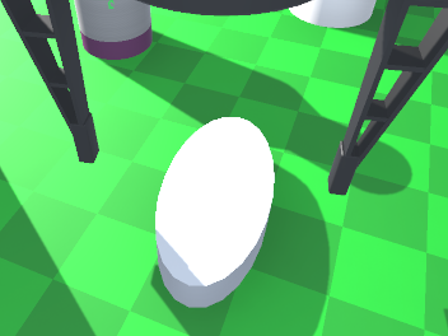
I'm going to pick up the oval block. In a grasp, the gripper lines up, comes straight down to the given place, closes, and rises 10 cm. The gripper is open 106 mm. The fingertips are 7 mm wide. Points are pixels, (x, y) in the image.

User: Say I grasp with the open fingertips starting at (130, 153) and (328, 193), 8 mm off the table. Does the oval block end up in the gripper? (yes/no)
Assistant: yes
